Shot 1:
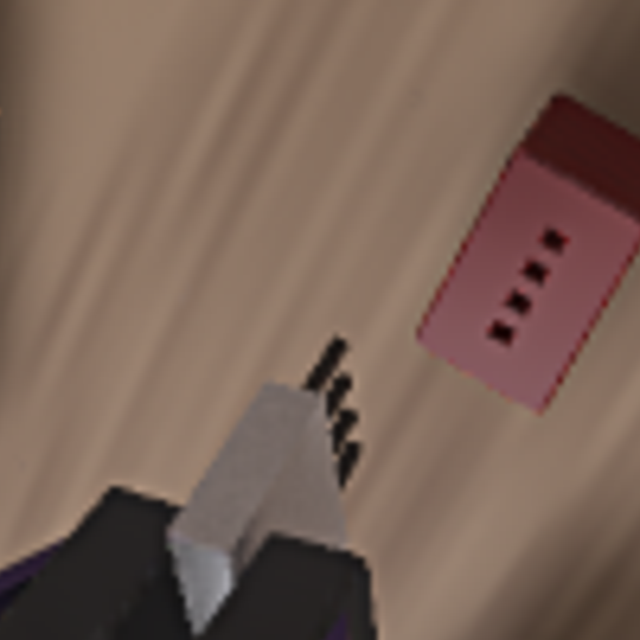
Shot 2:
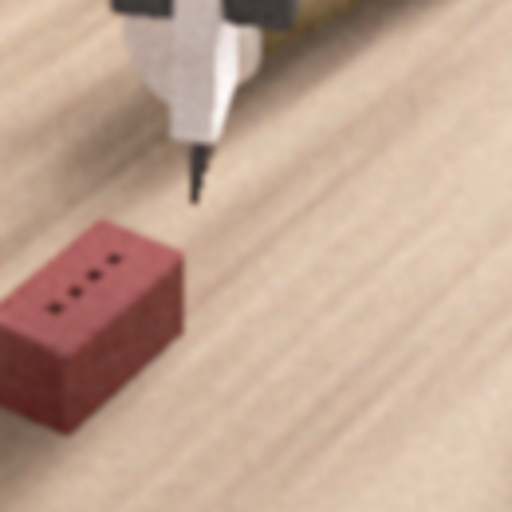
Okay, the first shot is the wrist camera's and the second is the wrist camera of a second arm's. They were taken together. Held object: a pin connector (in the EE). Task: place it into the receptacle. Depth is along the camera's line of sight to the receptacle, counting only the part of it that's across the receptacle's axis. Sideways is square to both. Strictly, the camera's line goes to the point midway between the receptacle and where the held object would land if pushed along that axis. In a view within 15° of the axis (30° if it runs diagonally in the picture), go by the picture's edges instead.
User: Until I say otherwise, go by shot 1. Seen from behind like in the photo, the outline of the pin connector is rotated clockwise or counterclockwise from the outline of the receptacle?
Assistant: counterclockwise
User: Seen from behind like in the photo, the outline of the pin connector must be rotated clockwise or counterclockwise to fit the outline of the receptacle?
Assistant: clockwise
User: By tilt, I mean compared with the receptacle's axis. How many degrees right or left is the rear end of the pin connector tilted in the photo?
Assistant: 3° right.
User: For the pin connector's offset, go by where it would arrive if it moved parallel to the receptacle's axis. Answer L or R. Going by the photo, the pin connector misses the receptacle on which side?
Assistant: L
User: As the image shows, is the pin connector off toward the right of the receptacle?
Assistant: No
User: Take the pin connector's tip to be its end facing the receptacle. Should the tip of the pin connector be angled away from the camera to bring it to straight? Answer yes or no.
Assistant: yes
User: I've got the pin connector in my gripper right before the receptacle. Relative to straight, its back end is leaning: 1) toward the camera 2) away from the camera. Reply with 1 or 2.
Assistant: 2
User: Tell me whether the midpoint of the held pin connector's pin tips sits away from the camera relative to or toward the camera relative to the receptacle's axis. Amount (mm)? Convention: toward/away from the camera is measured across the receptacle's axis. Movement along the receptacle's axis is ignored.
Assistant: away, 11.6 mm
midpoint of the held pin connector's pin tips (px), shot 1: (348, 395)
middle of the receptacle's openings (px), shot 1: (526, 287)
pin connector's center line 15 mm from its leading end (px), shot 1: (275, 520)
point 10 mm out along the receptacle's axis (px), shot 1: (487, 353)
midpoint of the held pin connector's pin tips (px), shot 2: (202, 179)
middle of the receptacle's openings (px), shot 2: (84, 282)
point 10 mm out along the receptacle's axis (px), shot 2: (83, 204)
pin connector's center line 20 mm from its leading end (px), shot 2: (206, 7)
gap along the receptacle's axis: 9.7 mm
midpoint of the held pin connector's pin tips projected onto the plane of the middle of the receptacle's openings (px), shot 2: (201, 255)
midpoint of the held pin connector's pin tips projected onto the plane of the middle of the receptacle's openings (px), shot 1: (391, 333)
